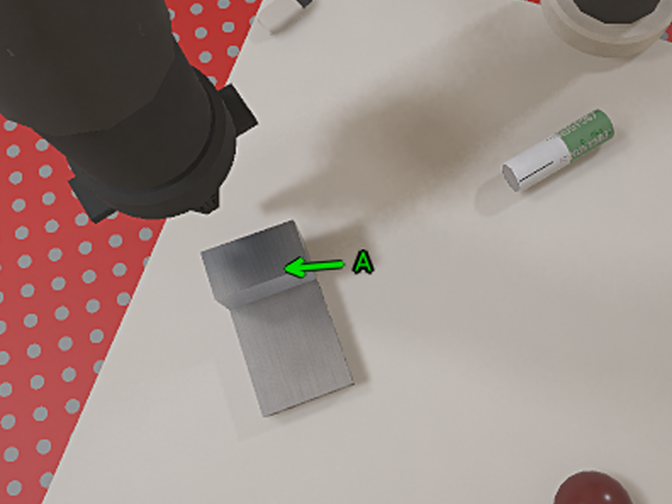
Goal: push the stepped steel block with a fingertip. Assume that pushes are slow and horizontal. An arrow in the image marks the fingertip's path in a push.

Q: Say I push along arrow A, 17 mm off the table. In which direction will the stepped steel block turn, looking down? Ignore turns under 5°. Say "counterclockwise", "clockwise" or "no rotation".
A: counterclockwise
